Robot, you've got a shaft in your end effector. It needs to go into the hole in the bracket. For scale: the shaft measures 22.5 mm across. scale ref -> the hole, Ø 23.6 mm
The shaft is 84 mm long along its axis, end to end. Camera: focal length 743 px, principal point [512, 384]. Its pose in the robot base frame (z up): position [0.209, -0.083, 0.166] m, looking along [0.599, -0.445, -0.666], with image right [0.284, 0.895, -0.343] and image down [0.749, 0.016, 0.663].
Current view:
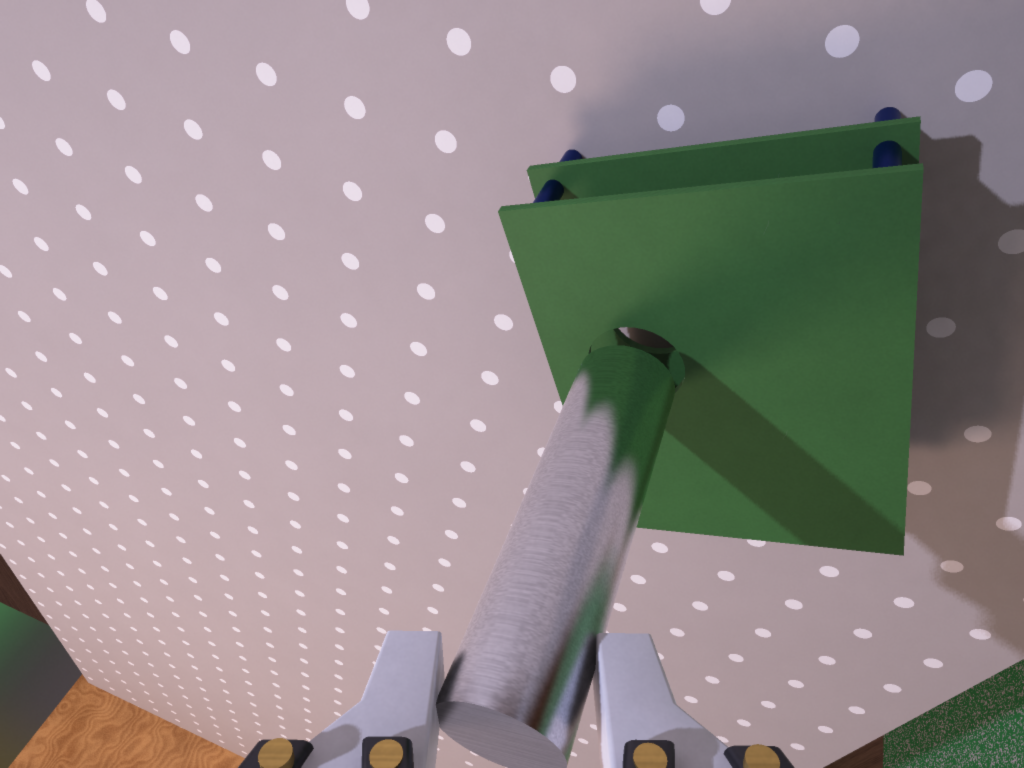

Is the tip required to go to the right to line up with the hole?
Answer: Yes

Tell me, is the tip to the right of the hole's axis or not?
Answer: No

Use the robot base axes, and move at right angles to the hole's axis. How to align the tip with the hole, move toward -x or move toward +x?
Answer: +x
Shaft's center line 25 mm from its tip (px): [597, 463]

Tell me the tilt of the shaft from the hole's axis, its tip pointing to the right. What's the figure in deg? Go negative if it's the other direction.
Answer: 0

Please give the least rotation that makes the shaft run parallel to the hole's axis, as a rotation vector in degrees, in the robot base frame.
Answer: [0, 0, 0]
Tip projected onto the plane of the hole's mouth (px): [634, 359]
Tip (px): [626, 383]
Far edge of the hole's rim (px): [623, 398]
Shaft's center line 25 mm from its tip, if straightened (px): [597, 462]
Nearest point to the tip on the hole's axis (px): [627, 389]

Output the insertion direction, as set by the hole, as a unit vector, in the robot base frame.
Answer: [0.00, 0.00, -1.00]
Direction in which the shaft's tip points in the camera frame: [0.34, -0.66, 0.66]
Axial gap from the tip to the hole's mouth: 0.84 cm
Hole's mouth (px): [635, 366]
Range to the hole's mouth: 18.1 cm
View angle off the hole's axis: 43°

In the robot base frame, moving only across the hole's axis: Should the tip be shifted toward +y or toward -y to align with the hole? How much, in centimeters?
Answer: 0.02 cm -y
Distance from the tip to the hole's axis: 0.21 cm
